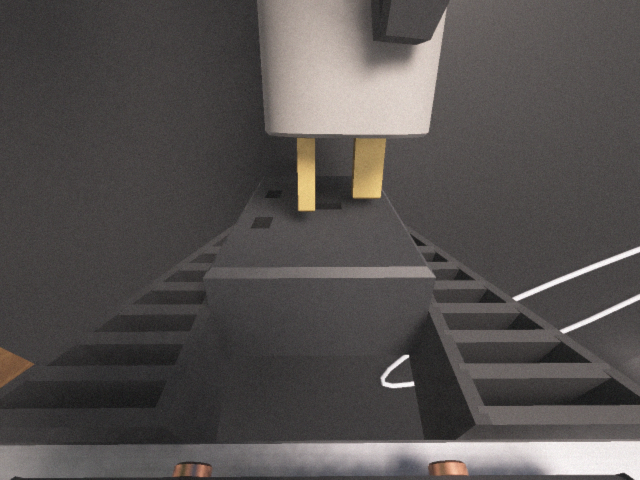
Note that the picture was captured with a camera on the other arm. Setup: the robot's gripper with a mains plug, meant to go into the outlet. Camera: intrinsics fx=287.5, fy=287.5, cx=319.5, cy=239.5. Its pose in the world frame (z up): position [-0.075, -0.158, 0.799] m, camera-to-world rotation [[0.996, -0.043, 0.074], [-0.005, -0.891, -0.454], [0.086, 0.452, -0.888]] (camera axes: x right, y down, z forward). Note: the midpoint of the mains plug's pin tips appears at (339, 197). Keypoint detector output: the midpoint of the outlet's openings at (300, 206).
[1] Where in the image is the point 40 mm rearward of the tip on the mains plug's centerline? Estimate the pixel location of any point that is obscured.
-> (345, 32)
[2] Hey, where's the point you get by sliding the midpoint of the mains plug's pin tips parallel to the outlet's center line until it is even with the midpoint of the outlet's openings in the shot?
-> (339, 206)
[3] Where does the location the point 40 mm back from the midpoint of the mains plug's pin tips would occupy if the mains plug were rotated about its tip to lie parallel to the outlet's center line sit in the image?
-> (345, 28)
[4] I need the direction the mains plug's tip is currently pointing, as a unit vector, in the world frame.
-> [-0.02, -1.00, 0.07]
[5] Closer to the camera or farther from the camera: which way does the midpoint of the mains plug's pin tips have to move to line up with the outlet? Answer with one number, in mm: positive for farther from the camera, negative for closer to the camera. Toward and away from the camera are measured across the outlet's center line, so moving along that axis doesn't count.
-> 0.0
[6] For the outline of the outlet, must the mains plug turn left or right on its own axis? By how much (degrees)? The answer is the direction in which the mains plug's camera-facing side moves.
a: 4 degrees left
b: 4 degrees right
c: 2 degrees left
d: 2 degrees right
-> c
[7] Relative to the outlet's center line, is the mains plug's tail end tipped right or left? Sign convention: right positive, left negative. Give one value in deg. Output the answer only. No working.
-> 1
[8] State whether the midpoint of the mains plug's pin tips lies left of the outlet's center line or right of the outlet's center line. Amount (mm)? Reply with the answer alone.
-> Right, 11.4 mm
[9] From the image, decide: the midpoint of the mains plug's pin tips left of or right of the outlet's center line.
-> Right
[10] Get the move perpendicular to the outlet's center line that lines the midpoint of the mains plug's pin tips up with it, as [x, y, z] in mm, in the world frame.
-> [-11.4, 0.0, -0.9]
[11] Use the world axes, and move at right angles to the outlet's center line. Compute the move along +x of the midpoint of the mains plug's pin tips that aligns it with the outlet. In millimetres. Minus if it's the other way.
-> -11.4
